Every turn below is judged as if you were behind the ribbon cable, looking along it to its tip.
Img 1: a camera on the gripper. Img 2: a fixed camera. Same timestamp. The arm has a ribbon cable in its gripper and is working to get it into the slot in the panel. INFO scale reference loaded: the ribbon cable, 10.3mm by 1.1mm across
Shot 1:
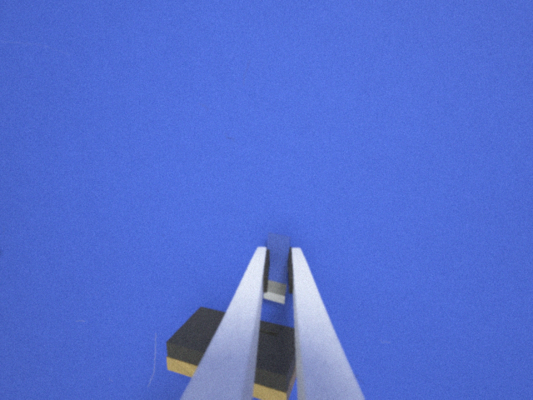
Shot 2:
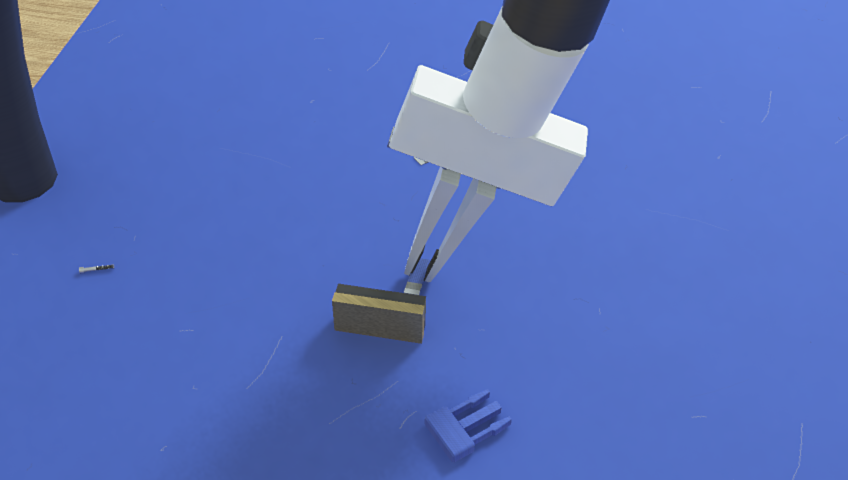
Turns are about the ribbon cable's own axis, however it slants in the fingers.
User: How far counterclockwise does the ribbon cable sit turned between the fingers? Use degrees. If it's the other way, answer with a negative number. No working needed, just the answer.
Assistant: -19
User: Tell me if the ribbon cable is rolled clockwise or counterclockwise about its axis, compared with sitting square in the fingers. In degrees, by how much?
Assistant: 19° clockwise
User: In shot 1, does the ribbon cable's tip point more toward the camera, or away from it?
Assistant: Away
